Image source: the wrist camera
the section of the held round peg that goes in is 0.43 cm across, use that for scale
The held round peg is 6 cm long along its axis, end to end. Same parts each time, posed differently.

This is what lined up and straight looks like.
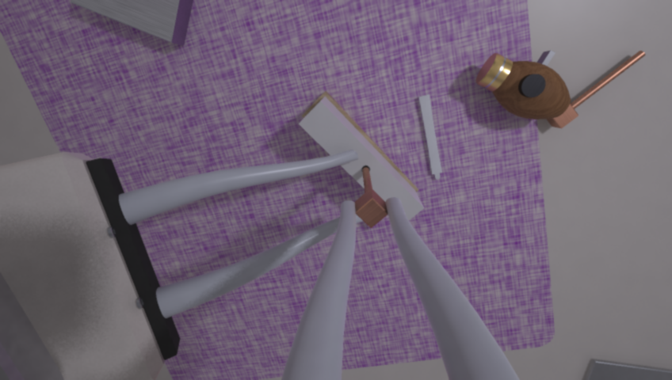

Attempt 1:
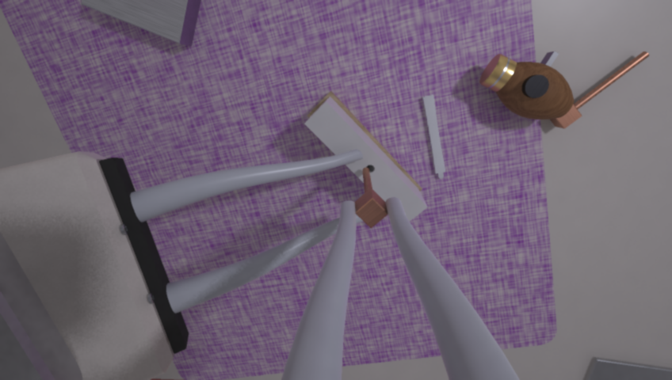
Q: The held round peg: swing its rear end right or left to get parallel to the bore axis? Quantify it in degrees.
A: Left, 1 degree
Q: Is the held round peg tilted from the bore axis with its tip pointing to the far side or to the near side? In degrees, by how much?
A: 0 degrees
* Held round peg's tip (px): (365, 170)

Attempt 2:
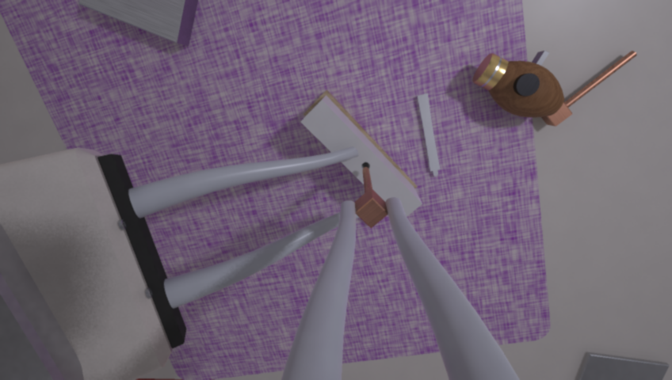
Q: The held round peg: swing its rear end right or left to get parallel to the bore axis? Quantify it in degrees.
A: 0 degrees
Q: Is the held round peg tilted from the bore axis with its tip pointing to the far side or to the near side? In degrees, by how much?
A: 0 degrees
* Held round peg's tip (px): (365, 170)

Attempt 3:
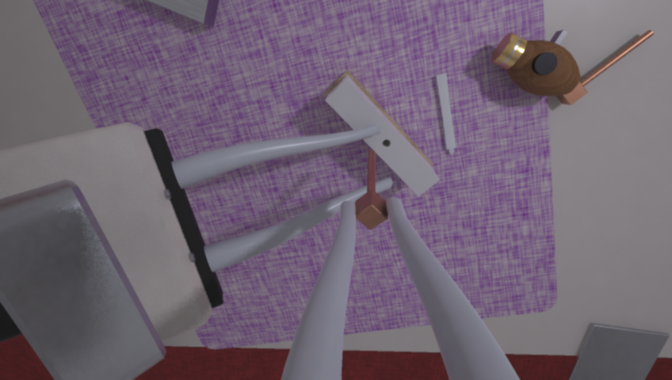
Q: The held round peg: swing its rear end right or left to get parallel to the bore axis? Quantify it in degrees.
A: Right, 5 degrees
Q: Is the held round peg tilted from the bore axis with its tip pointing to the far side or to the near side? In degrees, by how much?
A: Near side, 10 degrees
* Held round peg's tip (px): (371, 153)

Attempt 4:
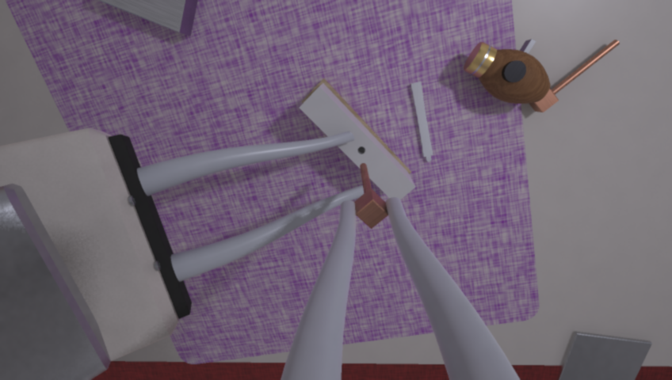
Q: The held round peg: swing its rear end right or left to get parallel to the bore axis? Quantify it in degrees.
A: Left, 1 degree
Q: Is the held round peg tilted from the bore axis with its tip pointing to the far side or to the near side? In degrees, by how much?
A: Near side, 3 degrees
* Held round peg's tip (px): (363, 166)

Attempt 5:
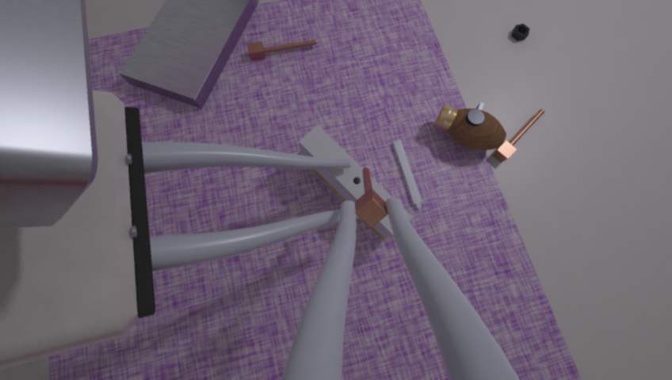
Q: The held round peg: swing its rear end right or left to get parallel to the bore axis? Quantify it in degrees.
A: Right, 6 degrees
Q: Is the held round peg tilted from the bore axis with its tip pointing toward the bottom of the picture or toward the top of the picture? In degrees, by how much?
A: Up, 32 degrees
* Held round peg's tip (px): (365, 170)
